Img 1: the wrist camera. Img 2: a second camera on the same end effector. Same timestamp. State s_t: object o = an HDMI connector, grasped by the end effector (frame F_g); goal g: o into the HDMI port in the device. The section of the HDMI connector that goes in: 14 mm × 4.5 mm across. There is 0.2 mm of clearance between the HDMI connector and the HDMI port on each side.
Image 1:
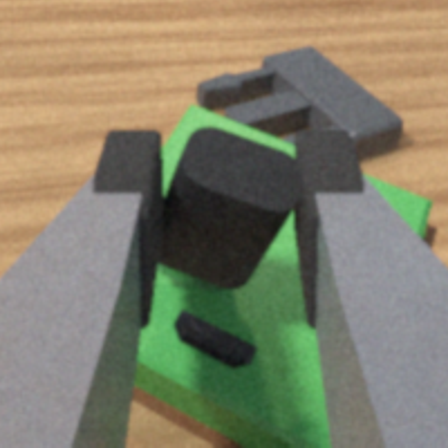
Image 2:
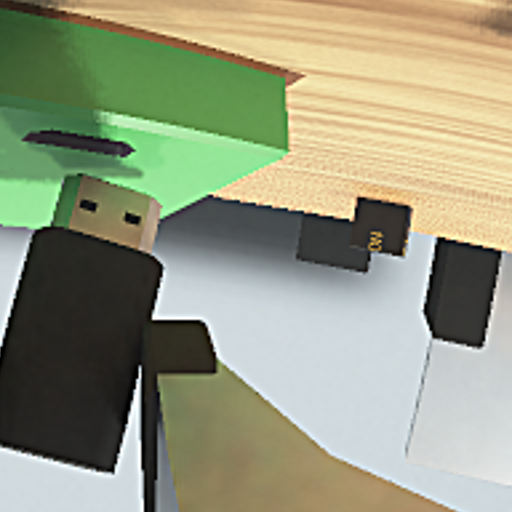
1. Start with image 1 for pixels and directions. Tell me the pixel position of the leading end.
(190, 271)
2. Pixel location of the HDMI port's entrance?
(212, 341)
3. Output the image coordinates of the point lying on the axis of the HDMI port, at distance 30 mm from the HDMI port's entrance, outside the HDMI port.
(210, 244)
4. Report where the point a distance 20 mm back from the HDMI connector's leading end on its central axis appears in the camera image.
(216, 221)
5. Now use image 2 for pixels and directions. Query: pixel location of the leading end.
(114, 189)
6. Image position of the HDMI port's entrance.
(82, 142)
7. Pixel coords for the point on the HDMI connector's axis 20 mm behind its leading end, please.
(78, 327)
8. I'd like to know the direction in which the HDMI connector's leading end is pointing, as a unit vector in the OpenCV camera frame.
[0.23, -0.96, 0.17]
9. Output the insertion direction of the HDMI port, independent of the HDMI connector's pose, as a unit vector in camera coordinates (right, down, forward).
[0.00, -1.00, 0.08]
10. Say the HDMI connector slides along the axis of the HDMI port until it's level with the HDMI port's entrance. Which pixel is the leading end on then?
(114, 169)
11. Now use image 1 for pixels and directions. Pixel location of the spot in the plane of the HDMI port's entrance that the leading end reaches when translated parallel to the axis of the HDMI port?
(191, 280)
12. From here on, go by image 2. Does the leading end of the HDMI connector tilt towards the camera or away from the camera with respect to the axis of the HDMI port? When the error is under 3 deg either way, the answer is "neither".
Away
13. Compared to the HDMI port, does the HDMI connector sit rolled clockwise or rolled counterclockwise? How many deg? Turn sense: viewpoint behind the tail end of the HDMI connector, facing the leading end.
12.7 deg counterclockwise
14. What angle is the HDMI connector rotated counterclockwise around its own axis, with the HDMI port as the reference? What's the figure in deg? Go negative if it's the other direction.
+12.7
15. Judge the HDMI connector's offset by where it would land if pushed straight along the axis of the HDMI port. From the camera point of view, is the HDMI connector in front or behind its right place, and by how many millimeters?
Behind, 10 mm
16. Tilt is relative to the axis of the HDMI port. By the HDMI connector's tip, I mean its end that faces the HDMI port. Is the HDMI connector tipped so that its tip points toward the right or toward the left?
Its tip points toward the right.
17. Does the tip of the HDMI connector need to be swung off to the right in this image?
No.
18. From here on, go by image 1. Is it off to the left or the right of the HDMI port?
left
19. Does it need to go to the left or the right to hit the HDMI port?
right
